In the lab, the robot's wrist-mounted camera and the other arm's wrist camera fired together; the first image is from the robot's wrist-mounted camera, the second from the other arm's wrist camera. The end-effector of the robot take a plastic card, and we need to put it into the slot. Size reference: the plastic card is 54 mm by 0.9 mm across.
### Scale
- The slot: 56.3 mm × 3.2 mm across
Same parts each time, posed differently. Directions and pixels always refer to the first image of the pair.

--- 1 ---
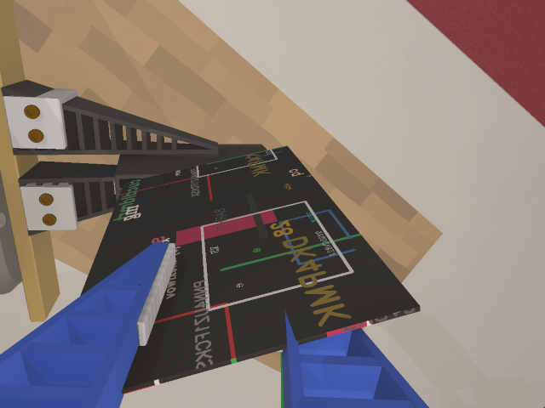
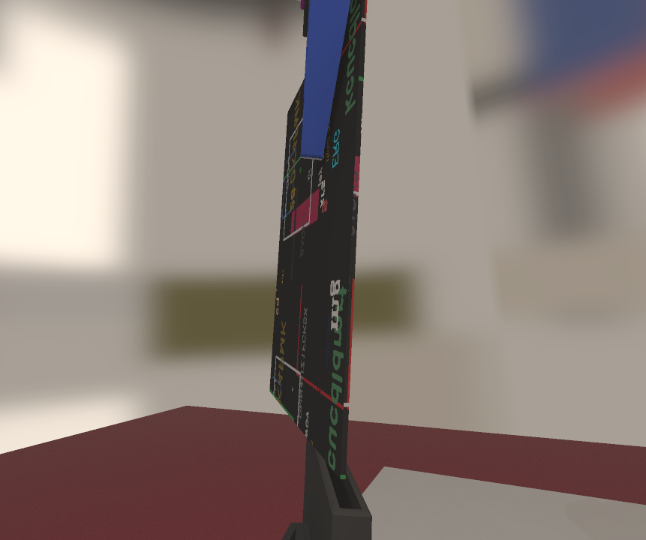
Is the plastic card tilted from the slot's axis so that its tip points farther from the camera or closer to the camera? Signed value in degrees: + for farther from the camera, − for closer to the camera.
1
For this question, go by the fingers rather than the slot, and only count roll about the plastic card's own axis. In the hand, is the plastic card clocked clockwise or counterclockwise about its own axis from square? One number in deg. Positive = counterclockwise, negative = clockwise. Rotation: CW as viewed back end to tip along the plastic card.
14
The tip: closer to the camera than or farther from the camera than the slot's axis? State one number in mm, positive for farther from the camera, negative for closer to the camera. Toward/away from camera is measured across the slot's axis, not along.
-7
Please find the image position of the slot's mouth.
(206, 181)
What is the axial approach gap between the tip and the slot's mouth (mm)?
5 mm

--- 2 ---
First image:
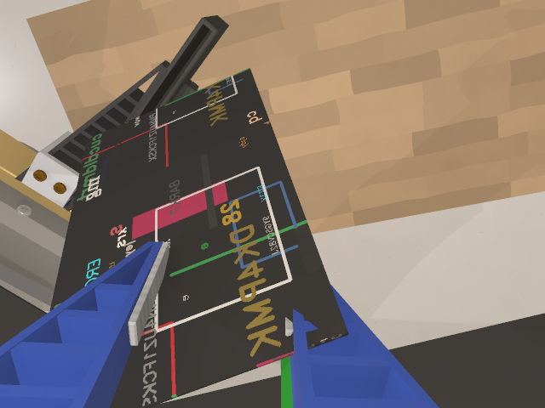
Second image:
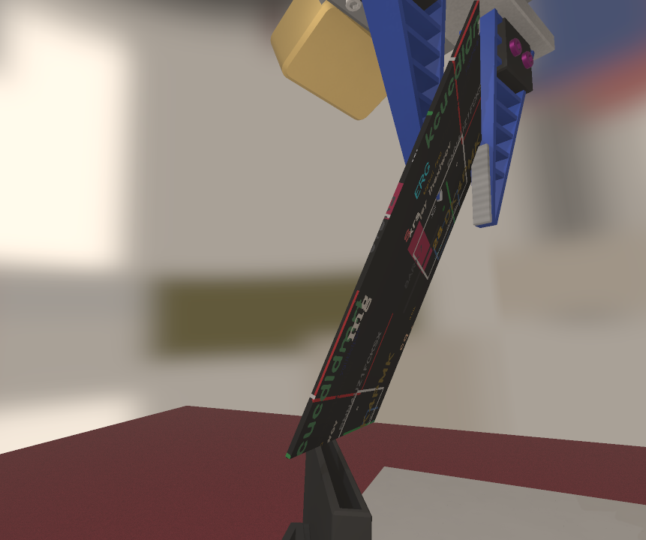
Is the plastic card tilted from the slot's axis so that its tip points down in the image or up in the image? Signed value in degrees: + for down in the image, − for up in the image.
-17
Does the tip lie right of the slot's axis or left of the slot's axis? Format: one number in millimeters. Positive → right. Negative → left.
5
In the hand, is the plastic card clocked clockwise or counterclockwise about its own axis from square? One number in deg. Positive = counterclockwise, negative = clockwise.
24
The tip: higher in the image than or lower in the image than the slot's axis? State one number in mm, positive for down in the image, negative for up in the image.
0
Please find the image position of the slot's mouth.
(153, 105)
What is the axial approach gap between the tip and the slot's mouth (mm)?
2 mm

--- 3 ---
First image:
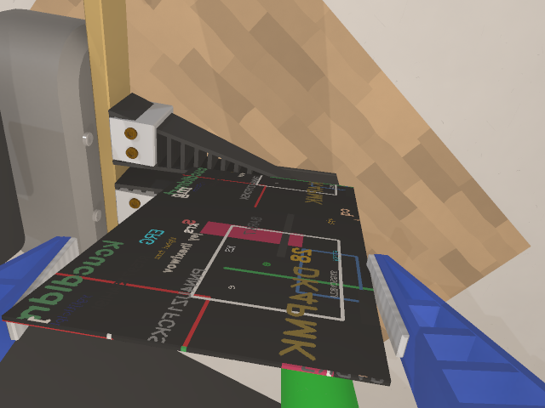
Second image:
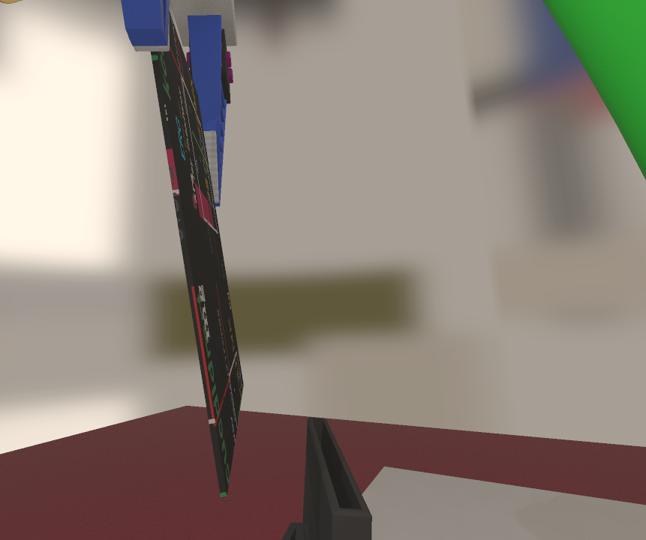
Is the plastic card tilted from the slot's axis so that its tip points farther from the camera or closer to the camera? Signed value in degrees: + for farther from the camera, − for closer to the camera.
14
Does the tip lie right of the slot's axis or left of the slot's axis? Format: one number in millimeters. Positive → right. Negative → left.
0
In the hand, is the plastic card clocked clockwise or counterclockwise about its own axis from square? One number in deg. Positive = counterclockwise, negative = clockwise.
-1
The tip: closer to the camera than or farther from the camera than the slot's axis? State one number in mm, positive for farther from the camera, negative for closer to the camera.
-20
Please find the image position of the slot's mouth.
(270, 219)
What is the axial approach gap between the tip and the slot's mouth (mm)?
5 mm

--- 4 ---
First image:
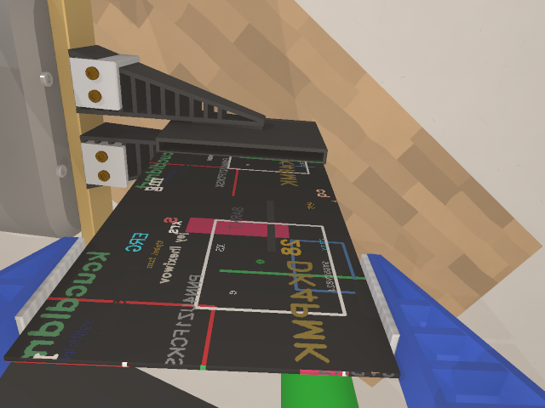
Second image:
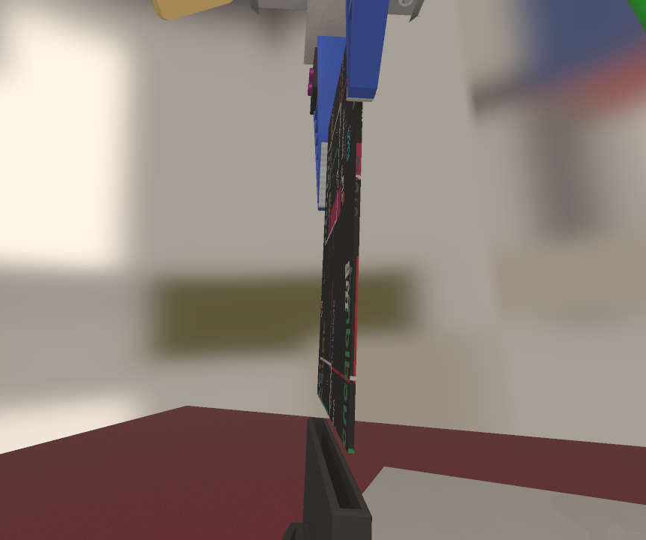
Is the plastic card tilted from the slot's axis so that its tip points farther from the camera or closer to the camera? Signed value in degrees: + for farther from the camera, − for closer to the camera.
0
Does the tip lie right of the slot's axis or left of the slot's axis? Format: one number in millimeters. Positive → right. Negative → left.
0
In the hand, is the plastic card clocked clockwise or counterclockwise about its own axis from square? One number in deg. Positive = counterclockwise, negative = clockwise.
0
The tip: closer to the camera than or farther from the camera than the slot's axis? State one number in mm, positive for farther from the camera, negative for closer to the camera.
0
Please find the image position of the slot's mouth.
(242, 151)
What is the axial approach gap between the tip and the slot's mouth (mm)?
7 mm
